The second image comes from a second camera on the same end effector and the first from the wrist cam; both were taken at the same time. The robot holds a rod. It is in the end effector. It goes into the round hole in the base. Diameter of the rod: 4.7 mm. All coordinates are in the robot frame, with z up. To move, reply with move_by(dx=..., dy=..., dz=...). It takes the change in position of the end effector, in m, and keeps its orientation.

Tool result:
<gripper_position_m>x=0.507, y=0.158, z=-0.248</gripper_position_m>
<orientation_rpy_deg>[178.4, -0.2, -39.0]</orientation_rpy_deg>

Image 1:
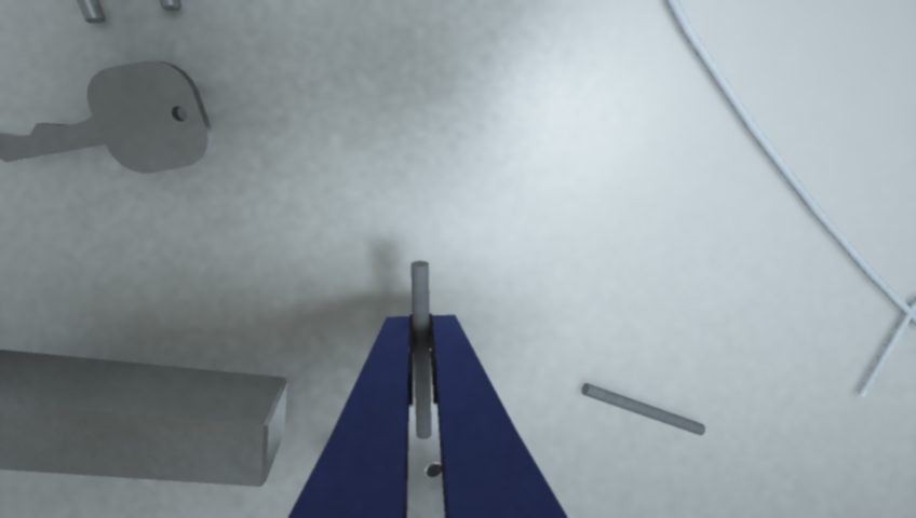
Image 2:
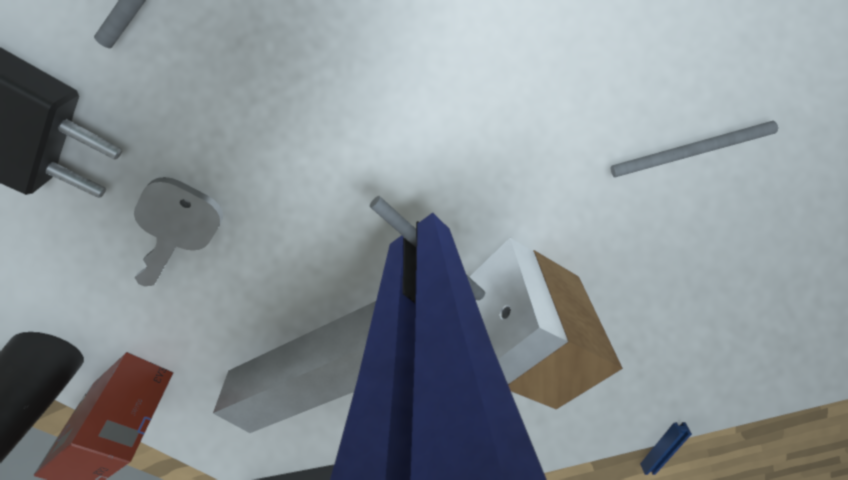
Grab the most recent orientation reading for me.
[178.4, -0.2, -39.0]
